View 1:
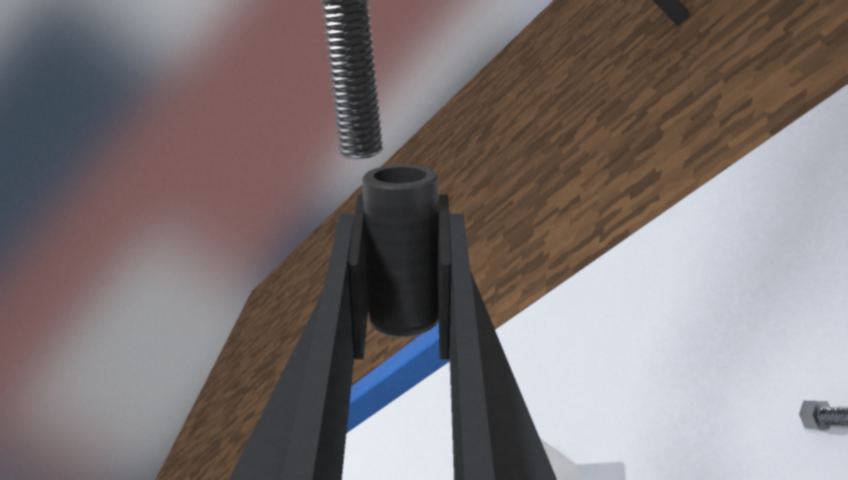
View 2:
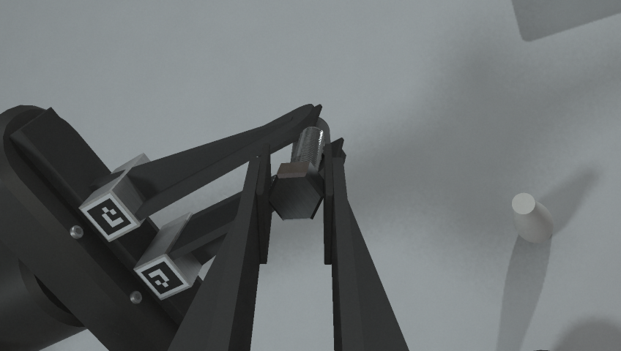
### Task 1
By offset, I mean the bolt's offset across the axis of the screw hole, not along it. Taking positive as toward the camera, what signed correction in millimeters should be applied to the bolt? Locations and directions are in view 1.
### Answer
+5.4 mm
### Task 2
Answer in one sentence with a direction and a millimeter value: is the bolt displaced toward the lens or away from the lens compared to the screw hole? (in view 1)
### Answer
It is displaced 5.4 mm away from the lens.
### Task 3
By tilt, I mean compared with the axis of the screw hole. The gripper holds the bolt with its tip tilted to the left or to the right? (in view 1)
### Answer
The tip is tilted to the right.
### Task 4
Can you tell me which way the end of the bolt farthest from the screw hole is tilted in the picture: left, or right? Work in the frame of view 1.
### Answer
Left
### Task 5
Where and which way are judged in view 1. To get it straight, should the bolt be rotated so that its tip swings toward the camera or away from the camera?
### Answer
Toward the camera
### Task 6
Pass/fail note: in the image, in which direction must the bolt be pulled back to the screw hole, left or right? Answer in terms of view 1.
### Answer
Right
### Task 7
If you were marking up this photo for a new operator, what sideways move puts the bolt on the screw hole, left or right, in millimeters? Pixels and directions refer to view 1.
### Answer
Right, 6.5 mm
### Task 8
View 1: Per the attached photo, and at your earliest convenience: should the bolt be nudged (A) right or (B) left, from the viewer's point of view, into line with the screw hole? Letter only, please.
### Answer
A
